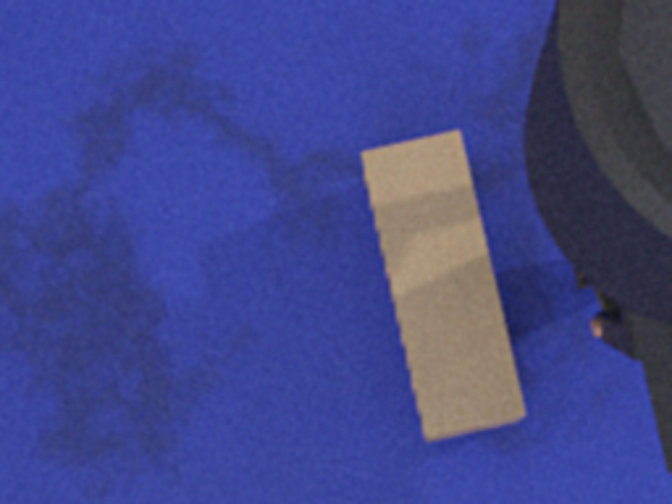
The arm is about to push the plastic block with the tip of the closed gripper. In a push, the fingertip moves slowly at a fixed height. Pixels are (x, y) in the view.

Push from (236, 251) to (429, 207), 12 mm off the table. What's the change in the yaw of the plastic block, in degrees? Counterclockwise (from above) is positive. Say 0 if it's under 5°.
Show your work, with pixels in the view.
In the view, it goes mostly right.
The center of mass is at (441, 292).
The push's line passes above the center of mass.
Pushing right, above the center of mass, turns it clockwise.
Answer: -35
